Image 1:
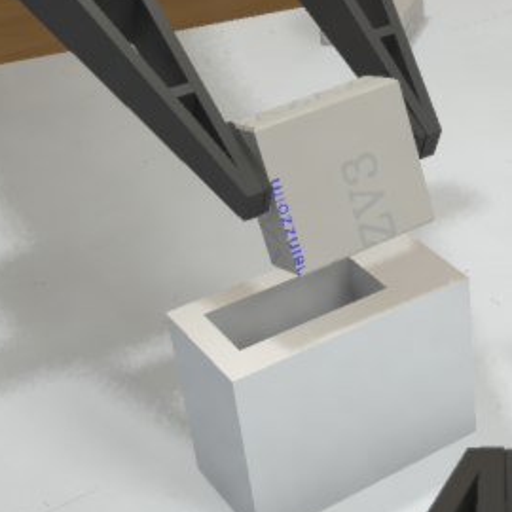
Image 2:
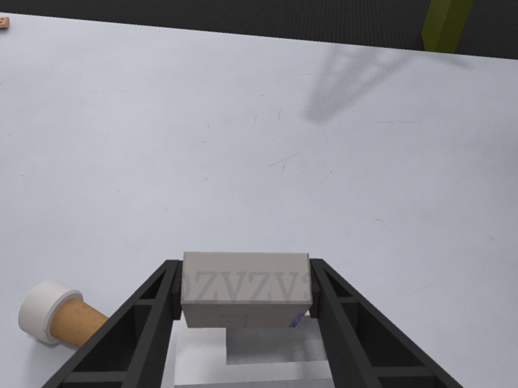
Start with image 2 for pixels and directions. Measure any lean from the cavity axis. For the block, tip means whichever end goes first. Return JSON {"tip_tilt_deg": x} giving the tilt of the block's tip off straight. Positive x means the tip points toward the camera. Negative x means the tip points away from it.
{"tip_tilt_deg": -18}
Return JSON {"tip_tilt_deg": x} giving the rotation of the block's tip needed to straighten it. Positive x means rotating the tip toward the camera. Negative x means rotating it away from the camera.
{"tip_tilt_deg": 18}
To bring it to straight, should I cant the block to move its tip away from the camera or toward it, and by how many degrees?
Tip toward the camera, 18°
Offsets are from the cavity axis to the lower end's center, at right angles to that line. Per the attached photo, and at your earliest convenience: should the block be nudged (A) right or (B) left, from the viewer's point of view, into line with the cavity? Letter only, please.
A
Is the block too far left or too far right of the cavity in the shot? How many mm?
Left, 13 mm
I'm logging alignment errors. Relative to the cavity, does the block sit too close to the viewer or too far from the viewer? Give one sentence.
It sits too far from the viewer.
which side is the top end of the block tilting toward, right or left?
right
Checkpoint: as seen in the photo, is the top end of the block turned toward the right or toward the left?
right
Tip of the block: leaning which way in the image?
Left
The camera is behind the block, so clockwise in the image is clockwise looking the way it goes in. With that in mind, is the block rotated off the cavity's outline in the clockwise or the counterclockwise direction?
It's rotated off in the clockwise direction.
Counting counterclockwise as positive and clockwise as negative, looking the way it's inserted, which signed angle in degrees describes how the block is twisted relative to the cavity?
-2°
